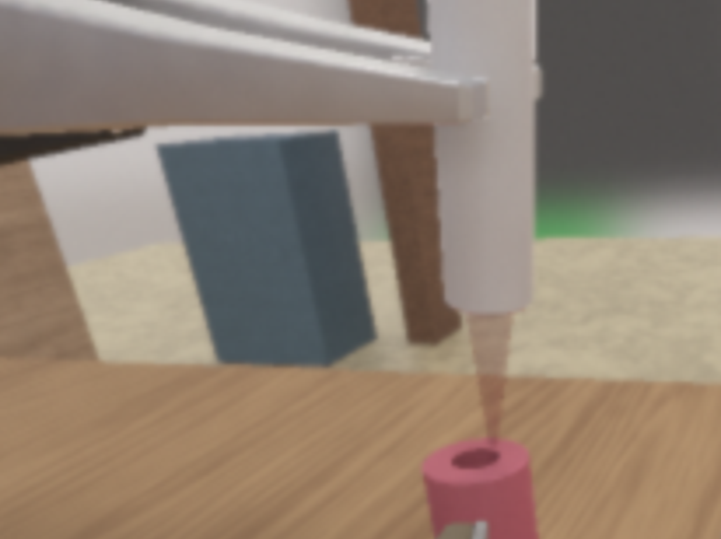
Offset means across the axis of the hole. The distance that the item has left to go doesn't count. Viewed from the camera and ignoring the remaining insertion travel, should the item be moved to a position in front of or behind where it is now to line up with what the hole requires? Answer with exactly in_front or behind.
in_front
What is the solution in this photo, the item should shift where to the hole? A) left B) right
A
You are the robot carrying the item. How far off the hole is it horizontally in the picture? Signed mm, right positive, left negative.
+4.1 mm
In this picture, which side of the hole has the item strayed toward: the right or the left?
It has strayed toward the right.
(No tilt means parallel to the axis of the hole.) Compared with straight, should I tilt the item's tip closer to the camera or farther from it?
Closer to the camera.
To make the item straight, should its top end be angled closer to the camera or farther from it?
It should be angled farther from the camera.
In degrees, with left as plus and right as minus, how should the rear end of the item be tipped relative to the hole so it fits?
+5°
